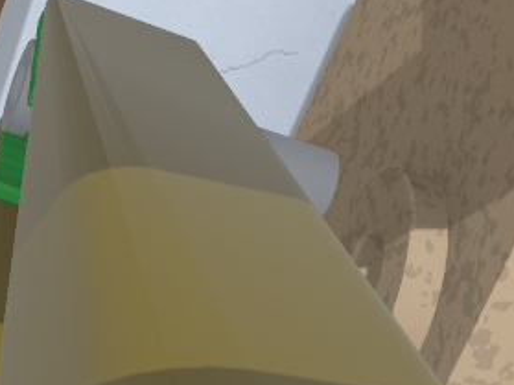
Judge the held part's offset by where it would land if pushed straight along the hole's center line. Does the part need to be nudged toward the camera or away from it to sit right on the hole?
Away from it

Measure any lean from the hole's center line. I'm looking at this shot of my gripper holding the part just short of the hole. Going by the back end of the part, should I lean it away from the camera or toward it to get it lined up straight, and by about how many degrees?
Away from the camera, 2.2°

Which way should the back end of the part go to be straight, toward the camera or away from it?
Away from the camera, by 2.2°.

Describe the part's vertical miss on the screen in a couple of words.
Too far up

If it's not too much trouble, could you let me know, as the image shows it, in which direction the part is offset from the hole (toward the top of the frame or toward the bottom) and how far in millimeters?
Toward the top of the frame, 7.1 mm

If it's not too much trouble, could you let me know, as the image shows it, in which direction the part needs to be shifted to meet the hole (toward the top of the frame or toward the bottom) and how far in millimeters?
Toward the bottom of the frame, 7.1 mm
